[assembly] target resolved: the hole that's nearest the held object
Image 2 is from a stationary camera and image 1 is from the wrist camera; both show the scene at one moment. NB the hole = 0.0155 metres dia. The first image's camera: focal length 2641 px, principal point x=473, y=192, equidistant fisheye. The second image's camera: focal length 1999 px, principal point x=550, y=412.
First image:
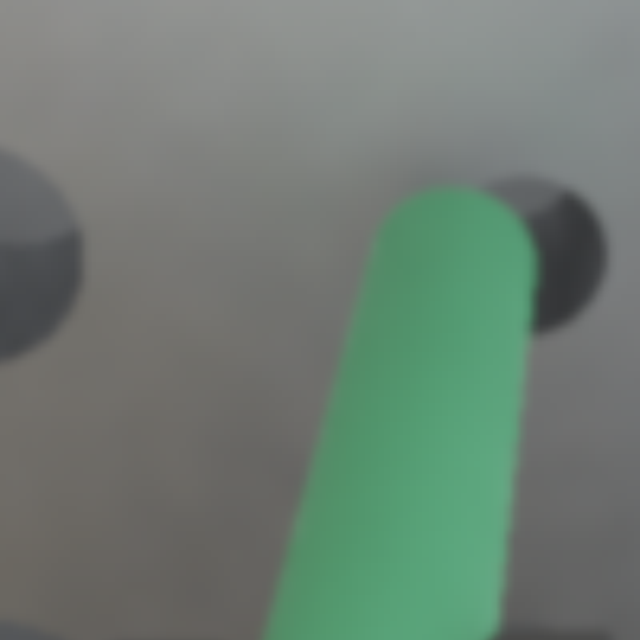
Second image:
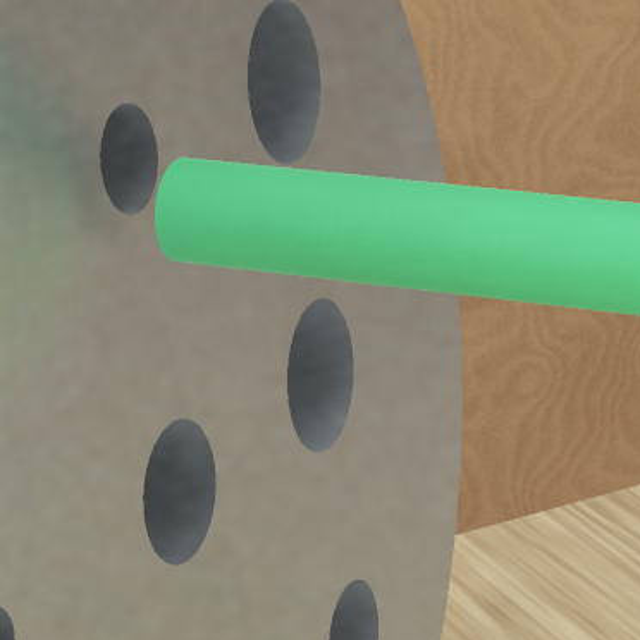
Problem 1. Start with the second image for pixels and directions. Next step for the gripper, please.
Tilt the held object's rear end 5 degrees up in the image, pivoting on its tip. Shift the held object 6.9 mm up in the image. Then push it straight in.
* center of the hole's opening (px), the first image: x=522, y=257
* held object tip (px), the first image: x=452, y=265
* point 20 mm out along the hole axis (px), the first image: x=534, y=340
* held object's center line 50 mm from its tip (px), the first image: x=404, y=516
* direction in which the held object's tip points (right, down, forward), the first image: [0.06, -0.32, 0.95]
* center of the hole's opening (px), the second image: x=129, y=159
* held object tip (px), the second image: x=180, y=209
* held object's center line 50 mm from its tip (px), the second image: x=523, y=246
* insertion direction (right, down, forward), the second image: [-0.95, -0.04, 0.32]
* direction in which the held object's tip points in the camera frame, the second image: [-0.95, -0.13, 0.28]
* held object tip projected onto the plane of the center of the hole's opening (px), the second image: x=128, y=208
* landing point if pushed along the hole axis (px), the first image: x=450, y=234

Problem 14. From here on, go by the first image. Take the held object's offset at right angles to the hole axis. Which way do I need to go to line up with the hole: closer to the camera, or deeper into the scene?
Deeper into the scene.

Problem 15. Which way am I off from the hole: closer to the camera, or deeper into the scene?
Closer to the camera.
